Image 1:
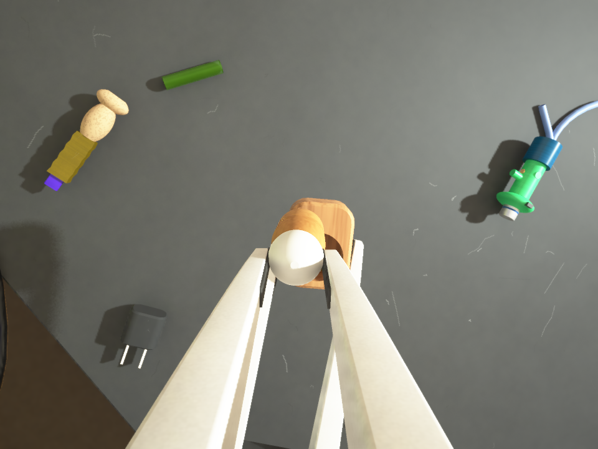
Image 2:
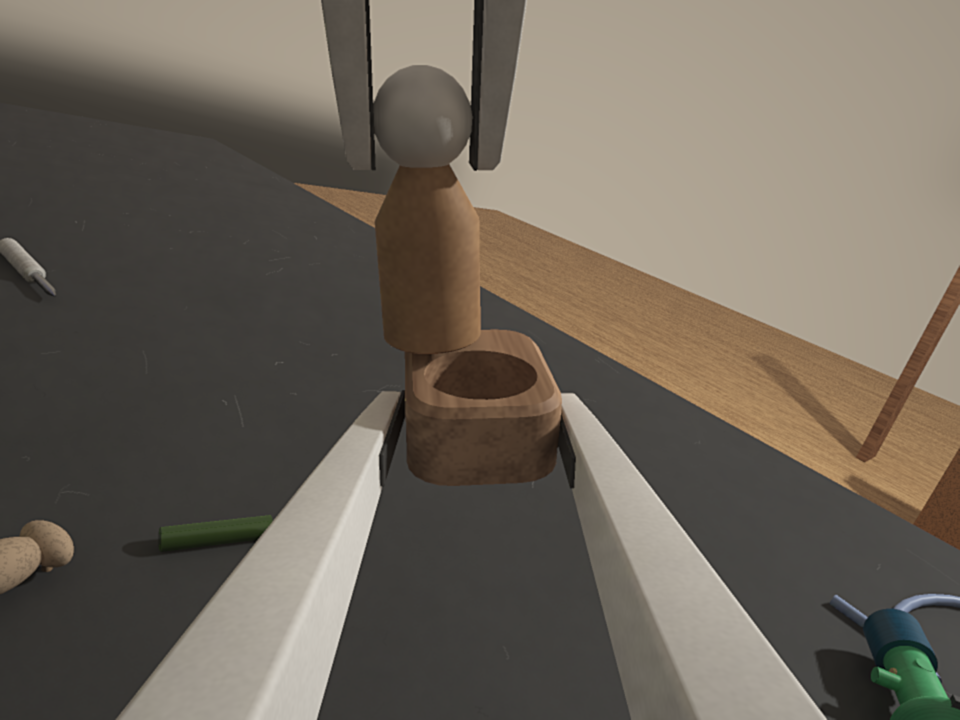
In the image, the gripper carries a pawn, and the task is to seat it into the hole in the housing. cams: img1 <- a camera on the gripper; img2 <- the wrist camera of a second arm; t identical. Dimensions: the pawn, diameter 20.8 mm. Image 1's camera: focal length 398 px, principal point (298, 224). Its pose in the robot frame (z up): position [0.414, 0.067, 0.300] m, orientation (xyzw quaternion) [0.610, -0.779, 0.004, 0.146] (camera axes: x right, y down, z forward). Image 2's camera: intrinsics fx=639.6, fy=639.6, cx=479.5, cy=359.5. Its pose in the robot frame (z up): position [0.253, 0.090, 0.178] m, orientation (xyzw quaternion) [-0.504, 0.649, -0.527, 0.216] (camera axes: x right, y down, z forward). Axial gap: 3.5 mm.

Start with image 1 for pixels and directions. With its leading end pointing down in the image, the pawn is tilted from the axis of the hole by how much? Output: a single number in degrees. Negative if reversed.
0.0

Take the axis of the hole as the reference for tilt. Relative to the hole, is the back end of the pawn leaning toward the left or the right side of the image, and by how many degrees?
Toward the left side, 2.2 degrees

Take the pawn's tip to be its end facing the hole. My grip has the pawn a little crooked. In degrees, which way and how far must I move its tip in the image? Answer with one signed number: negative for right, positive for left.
2.2°

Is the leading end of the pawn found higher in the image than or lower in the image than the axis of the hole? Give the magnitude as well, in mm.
12.8 mm higher

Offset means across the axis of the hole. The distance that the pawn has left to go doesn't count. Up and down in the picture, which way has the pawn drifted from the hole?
Up
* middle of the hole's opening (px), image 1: (318, 257)
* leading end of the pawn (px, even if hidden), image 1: (300, 231)
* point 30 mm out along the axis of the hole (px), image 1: (322, 277)
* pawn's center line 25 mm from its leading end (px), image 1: (298, 244)
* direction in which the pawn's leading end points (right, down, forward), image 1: [0.04, -0.18, 0.98]
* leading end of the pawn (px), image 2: (432, 335)
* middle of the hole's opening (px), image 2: (480, 373)
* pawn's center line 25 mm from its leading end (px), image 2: (427, 219)
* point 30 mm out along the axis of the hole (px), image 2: (485, 225)
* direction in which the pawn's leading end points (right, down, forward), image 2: [0.01, 0.91, 0.42]
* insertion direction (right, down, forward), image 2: [-0.03, 0.91, 0.41]
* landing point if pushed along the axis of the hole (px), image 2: (432, 350)
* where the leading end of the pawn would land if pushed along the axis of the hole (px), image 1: (300, 229)
